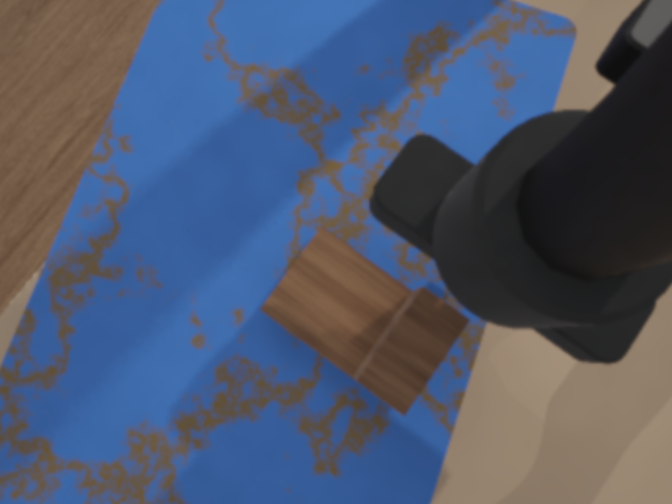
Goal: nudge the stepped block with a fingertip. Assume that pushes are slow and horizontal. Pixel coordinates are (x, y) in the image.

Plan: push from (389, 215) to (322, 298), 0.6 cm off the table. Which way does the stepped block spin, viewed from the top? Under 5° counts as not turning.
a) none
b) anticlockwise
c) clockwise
b
